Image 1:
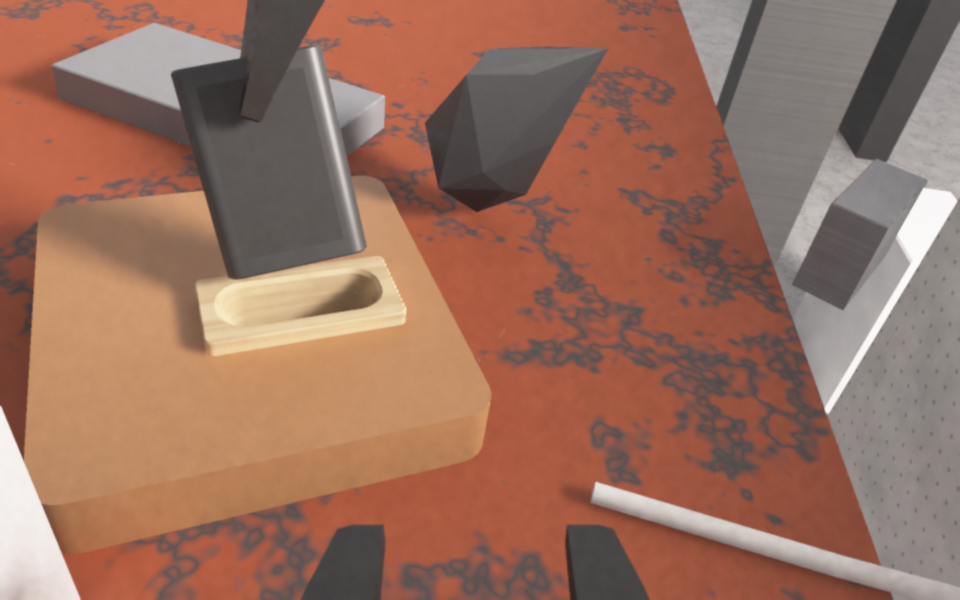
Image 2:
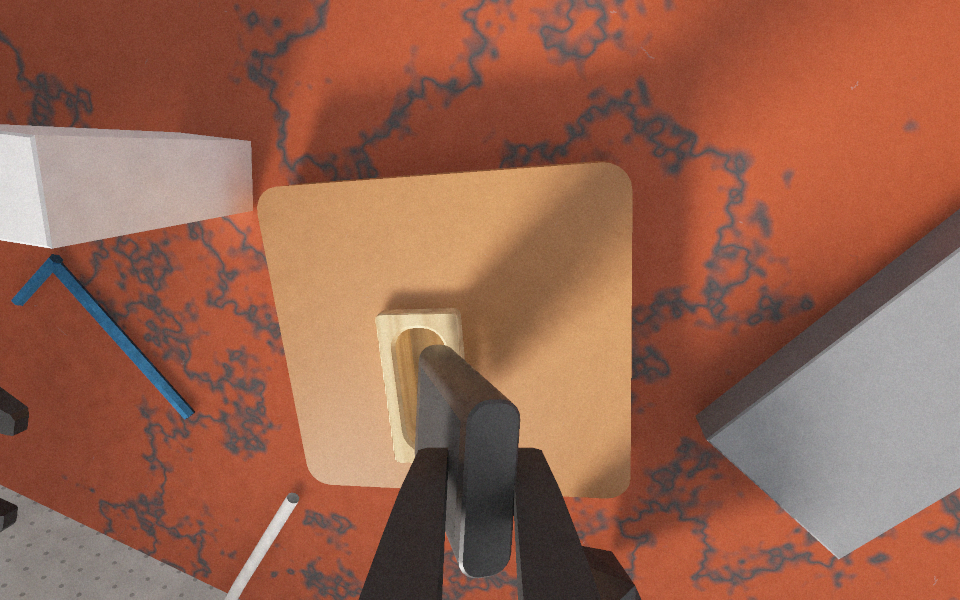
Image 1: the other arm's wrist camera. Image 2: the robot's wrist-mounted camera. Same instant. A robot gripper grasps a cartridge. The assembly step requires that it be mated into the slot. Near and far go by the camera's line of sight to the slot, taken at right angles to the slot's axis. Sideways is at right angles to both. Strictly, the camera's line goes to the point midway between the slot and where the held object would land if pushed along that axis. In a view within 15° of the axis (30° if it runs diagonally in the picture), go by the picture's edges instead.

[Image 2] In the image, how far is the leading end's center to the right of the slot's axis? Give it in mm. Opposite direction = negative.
5.1
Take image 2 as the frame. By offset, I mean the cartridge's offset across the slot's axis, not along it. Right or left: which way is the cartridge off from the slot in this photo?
It's off to the right.
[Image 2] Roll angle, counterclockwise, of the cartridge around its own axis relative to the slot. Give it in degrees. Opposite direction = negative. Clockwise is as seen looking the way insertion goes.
-9
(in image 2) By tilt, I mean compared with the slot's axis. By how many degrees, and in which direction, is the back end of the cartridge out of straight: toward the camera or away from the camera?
22°, toward the camera
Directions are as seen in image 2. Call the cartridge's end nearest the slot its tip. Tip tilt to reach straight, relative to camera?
22° toward the camera.
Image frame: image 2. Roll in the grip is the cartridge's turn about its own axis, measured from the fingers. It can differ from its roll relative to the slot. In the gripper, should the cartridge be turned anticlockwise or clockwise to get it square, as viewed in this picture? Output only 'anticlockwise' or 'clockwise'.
anticlockwise
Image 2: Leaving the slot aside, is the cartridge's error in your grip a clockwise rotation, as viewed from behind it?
Yes
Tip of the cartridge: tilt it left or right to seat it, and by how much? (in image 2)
Right by 19°
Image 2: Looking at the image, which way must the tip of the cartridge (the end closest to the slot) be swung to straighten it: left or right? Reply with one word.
right
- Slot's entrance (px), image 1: (300, 295)
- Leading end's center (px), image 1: (299, 262)
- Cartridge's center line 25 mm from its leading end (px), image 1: (276, 174)
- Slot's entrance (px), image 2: (424, 392)
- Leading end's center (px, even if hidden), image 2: (434, 405)
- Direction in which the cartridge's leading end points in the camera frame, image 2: [-0.29, -0.12, 0.95]
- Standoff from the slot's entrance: 7.3 mm
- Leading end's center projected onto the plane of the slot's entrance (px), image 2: (440, 394)
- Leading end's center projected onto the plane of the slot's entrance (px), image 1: (299, 283)
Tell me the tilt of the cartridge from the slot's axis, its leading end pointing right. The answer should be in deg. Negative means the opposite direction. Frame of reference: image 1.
12
